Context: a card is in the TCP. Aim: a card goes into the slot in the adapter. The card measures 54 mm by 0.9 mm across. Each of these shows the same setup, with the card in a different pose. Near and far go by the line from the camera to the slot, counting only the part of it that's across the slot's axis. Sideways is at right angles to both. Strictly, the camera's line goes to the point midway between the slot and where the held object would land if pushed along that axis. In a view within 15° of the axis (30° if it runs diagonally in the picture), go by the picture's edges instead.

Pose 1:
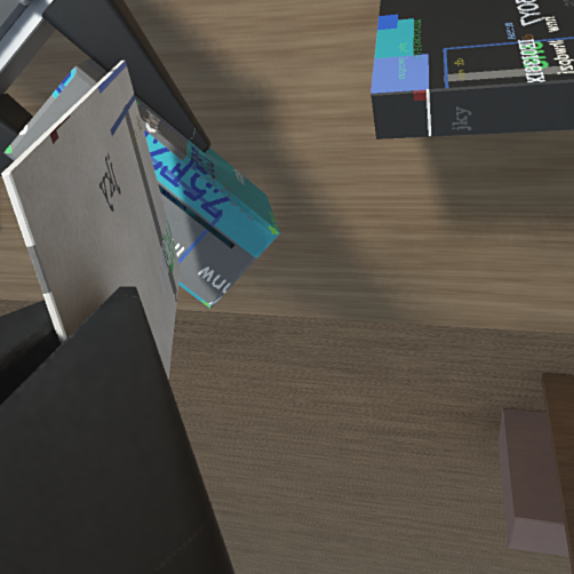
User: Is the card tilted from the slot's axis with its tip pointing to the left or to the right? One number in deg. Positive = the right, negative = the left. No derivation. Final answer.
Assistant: 1

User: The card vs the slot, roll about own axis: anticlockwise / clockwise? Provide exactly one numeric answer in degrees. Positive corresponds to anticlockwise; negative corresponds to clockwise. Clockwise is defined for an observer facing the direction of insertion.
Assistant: -37
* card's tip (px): [152, 169]
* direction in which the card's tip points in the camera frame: [-0.07, -0.29, 0.96]

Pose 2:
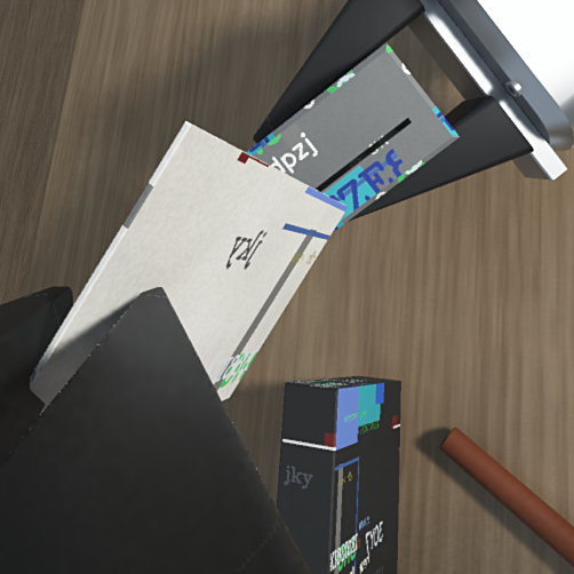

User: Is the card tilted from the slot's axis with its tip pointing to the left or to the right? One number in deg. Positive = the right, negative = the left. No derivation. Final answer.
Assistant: 16

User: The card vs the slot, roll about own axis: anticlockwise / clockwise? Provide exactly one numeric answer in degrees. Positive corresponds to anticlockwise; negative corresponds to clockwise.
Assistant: 21
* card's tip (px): [287, 301]
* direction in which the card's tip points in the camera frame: [0.34, 0.17, 0.93]

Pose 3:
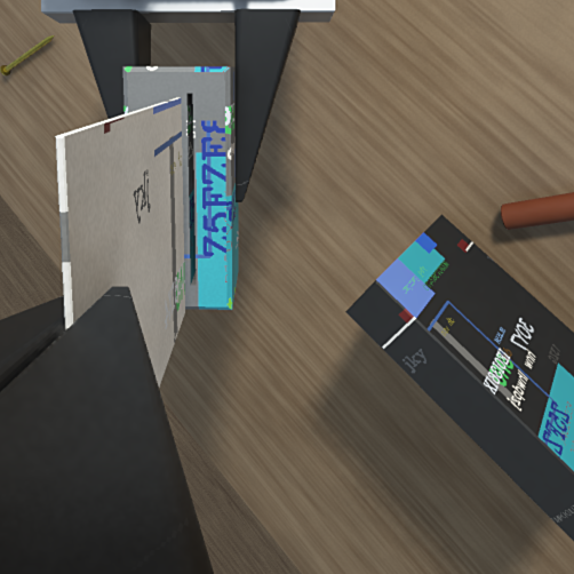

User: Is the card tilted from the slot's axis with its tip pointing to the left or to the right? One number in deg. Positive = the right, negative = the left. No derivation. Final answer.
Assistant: 0

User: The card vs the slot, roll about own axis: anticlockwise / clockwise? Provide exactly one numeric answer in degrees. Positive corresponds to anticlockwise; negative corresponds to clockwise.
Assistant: 0
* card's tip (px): [181, 207]
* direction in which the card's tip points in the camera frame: [0.02, -0.15, 0.99]

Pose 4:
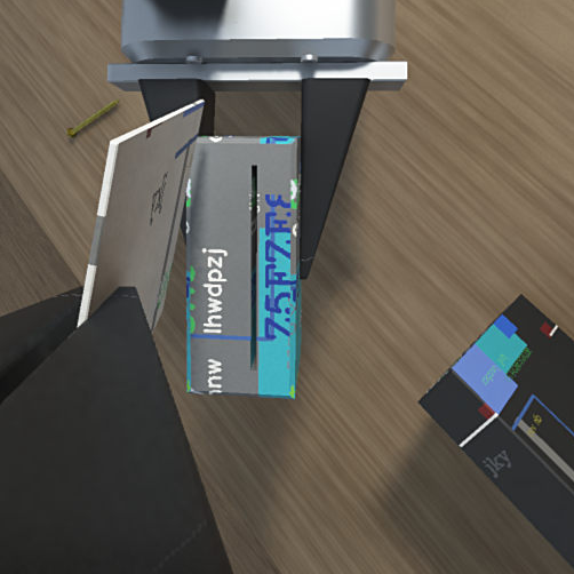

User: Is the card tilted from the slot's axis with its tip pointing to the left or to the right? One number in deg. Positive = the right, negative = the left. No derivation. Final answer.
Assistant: -5

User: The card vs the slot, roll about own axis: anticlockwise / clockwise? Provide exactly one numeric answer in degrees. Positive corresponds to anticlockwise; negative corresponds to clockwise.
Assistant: -12
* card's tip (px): [181, 207]
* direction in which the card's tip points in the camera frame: [0.02, -0.15, 0.99]

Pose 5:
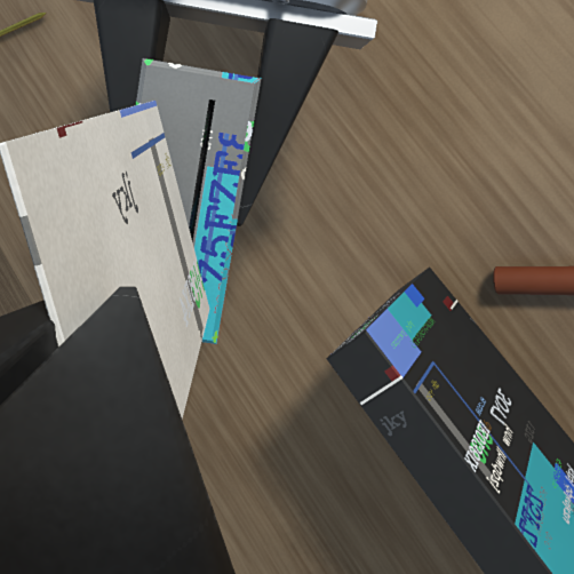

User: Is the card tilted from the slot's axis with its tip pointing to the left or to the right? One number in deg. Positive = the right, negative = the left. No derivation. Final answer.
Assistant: 3

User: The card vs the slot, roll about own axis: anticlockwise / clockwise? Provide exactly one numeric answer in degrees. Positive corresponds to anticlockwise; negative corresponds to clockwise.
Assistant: 23
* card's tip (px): [181, 207]
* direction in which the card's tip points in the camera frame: [0.02, -0.15, 0.99]

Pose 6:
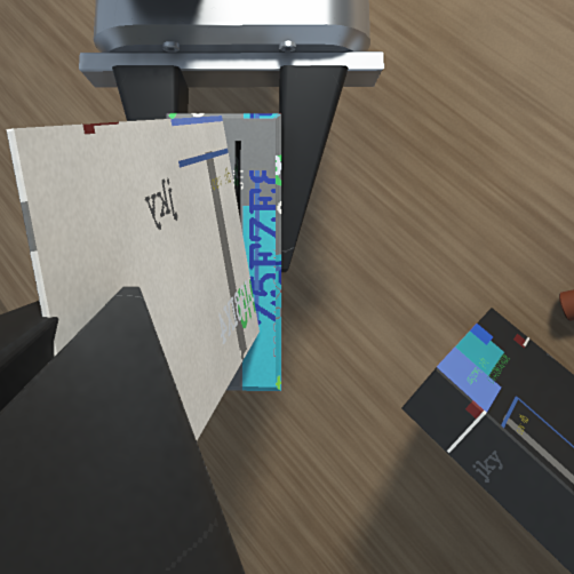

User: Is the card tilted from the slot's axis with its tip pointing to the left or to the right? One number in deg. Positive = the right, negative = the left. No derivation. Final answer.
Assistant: 11

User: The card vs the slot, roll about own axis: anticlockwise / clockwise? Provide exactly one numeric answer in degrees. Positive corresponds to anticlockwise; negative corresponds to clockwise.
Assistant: 9
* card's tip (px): [239, 224]
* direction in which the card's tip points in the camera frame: [0.21, -0.09, 0.97]

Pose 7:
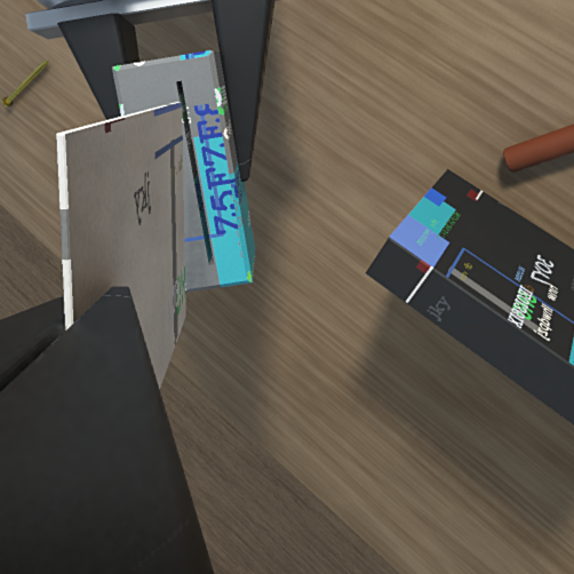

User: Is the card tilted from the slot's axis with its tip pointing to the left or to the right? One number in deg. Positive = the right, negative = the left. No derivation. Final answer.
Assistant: 0

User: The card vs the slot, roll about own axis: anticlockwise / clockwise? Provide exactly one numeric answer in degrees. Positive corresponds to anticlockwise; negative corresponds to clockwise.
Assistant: -9
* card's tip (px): [182, 211]
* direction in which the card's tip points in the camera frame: [0.02, -0.14, 0.99]

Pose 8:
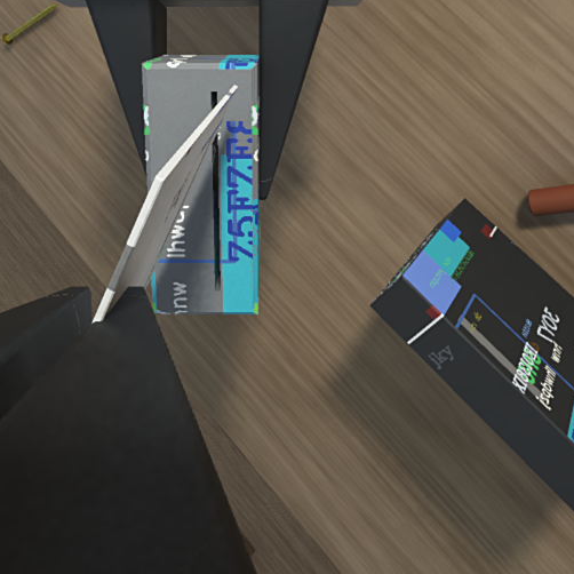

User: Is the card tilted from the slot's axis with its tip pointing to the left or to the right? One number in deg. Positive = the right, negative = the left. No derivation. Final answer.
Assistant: 2

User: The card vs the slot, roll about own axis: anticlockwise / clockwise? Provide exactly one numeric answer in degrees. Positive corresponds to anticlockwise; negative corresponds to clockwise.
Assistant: -25
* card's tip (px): [191, 185]
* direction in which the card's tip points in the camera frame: [0.06, -0.23, 0.97]
